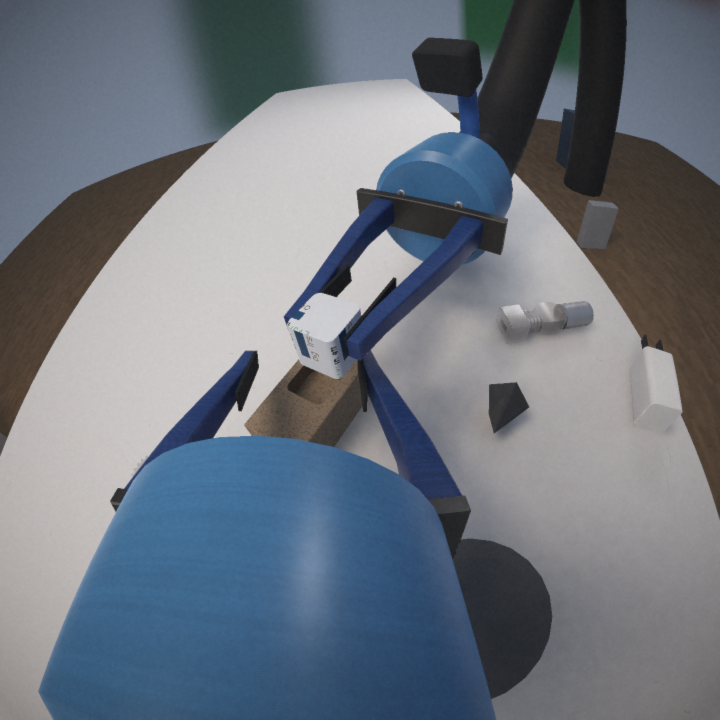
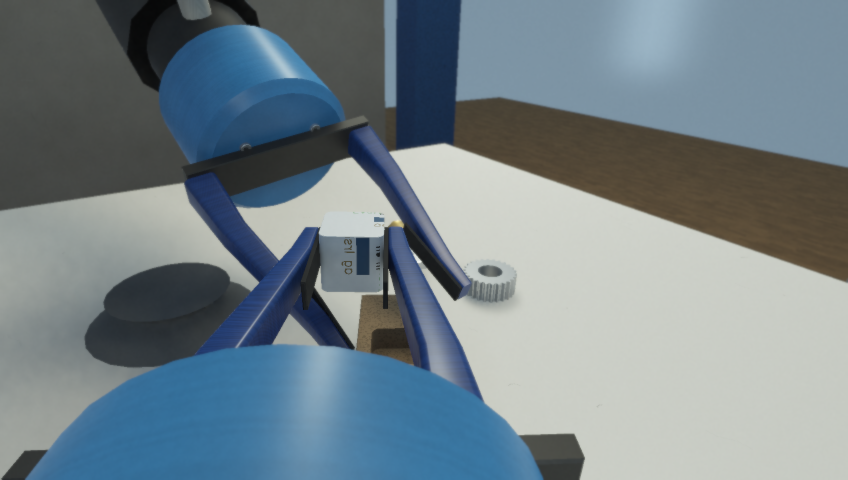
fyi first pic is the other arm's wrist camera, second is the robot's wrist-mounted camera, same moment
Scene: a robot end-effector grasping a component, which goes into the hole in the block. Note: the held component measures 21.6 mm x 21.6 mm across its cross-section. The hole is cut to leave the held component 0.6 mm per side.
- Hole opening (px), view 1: [315, 380]
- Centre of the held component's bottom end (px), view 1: [332, 353]
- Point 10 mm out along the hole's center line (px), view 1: [311, 368]
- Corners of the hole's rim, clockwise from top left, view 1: [310, 357], [346, 372], [320, 406], [284, 388]
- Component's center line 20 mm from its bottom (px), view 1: [323, 318]
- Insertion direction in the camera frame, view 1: [0.09, 0.63, 0.77]
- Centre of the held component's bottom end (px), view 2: [354, 276]
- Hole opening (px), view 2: [399, 345]
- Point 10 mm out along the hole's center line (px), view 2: [399, 324]
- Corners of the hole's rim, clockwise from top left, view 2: [371, 328], [426, 327], [430, 363], [369, 364]
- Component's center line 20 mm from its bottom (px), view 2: [353, 227]
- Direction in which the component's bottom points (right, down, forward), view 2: [-0.05, 0.90, 0.43]
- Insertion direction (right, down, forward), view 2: [-0.03, 0.90, 0.43]
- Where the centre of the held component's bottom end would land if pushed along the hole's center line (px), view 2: [356, 344]
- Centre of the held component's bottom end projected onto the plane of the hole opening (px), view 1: [342, 394]
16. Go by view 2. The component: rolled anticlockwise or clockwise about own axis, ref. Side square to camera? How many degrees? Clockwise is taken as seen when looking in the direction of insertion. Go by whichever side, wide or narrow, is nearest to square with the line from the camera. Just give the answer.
Clockwise, 4.3 deg
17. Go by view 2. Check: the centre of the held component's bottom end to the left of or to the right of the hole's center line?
Left
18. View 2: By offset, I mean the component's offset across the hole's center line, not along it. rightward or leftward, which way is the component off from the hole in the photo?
leftward
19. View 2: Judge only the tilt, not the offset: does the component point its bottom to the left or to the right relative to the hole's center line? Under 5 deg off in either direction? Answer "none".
none
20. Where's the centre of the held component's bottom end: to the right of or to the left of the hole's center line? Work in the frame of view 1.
Right
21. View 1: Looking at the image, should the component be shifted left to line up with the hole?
Yes
